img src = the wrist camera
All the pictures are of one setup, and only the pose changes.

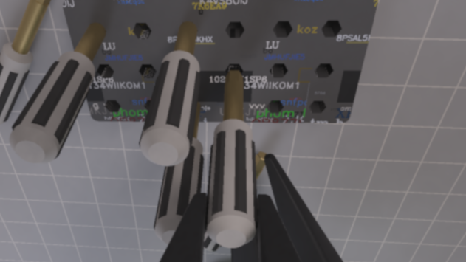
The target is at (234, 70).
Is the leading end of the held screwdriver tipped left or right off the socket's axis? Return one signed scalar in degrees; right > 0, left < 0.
0
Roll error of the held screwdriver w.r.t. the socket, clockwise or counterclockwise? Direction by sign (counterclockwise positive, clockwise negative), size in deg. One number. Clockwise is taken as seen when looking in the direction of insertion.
0
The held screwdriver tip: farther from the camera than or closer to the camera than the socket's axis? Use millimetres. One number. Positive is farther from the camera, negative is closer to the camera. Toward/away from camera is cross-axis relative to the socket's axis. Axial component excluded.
0.0
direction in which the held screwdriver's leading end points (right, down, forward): [0.08, -0.68, 0.73]

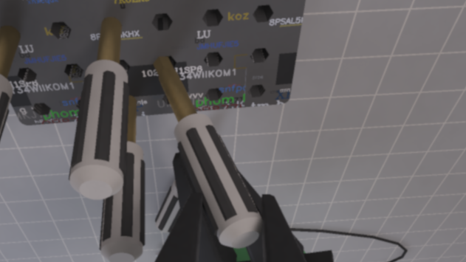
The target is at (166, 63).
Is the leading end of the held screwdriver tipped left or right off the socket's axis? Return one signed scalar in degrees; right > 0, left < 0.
-14
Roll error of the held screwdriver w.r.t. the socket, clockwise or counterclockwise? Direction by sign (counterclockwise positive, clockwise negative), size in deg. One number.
-14
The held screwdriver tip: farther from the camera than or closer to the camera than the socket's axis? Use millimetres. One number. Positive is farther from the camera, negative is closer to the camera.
-1.3
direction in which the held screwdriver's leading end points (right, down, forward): [-0.32, -0.73, 0.60]

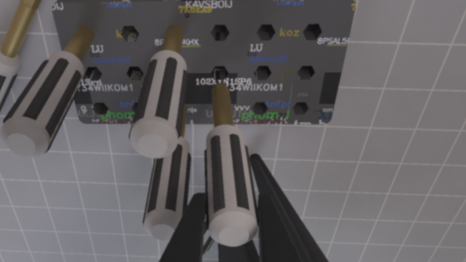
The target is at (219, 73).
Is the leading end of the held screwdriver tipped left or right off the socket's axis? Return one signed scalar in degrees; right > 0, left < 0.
-2
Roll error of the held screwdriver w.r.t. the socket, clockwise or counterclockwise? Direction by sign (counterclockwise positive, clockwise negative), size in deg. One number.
-2
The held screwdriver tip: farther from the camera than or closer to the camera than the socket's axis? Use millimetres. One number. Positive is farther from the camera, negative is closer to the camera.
3.2
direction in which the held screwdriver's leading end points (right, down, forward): [0.00, -0.62, 0.78]

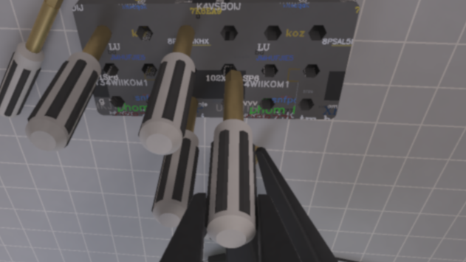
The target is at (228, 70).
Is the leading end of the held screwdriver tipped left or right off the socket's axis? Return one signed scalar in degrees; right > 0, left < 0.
-1
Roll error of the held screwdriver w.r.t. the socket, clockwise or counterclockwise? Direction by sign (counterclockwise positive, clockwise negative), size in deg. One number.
-11
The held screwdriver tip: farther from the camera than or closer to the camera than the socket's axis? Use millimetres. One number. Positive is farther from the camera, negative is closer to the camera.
-9.0
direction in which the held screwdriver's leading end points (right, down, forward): [0.08, -0.68, 0.73]

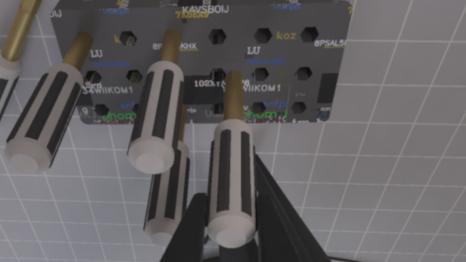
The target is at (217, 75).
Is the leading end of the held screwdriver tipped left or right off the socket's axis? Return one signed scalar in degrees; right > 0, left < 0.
2
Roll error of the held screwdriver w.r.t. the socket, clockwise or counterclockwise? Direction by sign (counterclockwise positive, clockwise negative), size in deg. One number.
-16
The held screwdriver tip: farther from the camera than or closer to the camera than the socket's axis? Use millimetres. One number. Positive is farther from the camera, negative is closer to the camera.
-5.6
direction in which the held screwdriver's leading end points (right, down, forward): [0.08, -0.68, 0.73]

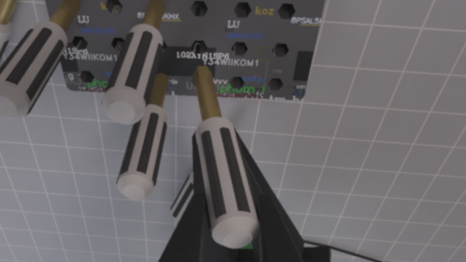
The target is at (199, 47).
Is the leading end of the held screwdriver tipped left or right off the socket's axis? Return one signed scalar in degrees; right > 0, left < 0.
-10
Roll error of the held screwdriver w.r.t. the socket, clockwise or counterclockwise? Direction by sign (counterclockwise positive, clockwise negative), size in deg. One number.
3
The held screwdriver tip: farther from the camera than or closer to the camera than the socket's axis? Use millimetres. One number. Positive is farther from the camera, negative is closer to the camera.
-3.6
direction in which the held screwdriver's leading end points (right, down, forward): [-0.10, -0.70, 0.70]

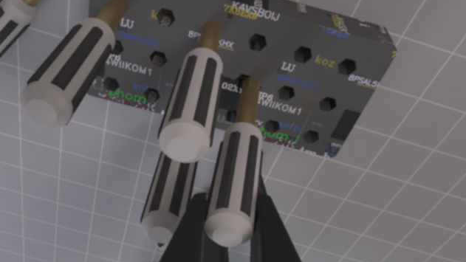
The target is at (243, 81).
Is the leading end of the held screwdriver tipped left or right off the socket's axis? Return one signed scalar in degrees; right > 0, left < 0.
3
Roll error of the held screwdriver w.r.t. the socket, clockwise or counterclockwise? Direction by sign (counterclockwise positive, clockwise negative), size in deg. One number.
-3
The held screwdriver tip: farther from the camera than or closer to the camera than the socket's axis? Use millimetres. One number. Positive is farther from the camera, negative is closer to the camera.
-0.3
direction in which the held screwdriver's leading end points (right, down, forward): [0.18, -0.65, 0.74]

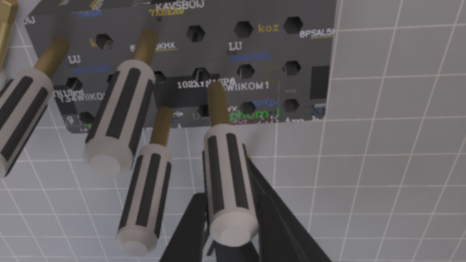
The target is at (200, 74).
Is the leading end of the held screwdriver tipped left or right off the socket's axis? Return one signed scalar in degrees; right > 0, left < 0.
-6
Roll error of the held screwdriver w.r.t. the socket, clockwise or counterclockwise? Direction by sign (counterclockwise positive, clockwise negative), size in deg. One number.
-4
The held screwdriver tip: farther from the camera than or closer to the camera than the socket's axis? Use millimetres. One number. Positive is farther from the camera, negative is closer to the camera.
5.3
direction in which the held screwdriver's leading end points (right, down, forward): [-0.03, -0.63, 0.78]
